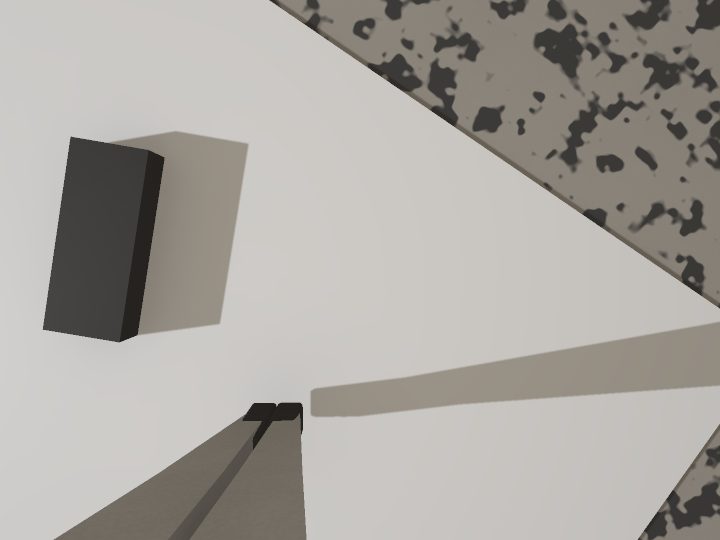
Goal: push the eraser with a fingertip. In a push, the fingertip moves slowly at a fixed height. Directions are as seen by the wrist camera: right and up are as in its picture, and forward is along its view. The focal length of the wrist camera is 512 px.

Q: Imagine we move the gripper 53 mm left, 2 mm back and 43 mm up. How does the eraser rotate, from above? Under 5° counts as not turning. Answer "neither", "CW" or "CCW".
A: CW
